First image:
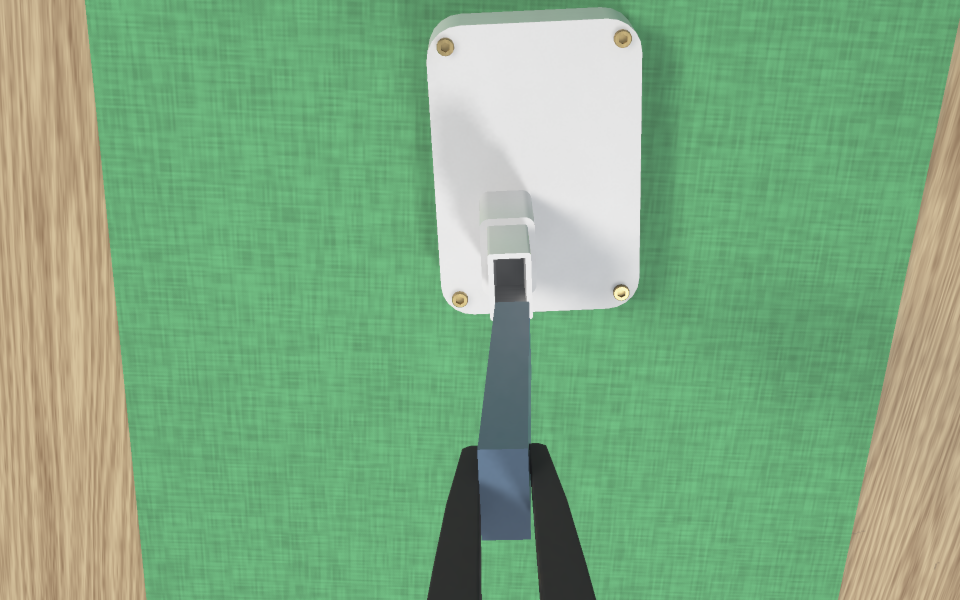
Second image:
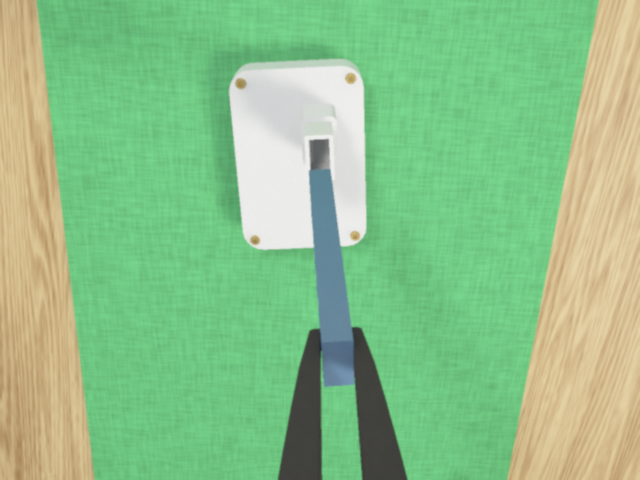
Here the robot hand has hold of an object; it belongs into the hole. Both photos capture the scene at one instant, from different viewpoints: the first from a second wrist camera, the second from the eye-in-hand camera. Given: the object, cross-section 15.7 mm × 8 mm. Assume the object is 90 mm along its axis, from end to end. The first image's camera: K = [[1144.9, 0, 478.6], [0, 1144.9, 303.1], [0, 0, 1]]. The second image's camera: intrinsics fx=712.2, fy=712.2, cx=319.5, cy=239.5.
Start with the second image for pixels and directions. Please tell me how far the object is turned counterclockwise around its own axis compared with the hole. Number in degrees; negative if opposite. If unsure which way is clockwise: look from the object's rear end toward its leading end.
0
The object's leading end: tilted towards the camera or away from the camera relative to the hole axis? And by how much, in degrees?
10° towards
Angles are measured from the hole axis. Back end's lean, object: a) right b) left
a
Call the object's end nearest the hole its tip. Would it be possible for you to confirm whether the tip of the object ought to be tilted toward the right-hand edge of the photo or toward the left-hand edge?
It ought to be tilted toward the right-hand edge.
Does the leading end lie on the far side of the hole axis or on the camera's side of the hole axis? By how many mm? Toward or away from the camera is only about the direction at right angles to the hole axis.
1.4 mm to the far side
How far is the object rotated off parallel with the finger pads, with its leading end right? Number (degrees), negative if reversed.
-2
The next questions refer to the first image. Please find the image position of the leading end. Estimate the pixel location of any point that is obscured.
[513, 333]
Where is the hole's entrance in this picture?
[510, 287]
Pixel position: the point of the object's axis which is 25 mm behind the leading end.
[511, 367]
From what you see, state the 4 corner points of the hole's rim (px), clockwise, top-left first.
[493, 259], [525, 258], [527, 314], [495, 315]
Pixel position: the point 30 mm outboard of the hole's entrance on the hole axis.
[513, 338]
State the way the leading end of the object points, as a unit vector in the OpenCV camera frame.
[0.04, -0.26, 0.96]
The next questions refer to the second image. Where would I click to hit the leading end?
[320, 188]
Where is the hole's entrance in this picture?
[319, 158]
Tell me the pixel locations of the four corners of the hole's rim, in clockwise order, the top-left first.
[308, 139], [329, 138], [330, 176], [310, 177]
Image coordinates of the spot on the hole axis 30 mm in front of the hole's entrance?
[319, 184]
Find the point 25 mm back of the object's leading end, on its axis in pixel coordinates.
[324, 226]
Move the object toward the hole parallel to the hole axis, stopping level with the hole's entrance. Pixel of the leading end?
[320, 161]
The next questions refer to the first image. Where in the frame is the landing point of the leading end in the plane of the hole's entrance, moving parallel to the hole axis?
[509, 282]
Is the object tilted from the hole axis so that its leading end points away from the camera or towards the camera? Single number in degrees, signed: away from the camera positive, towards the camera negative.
+10
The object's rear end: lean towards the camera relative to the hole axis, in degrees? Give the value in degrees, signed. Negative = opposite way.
+10
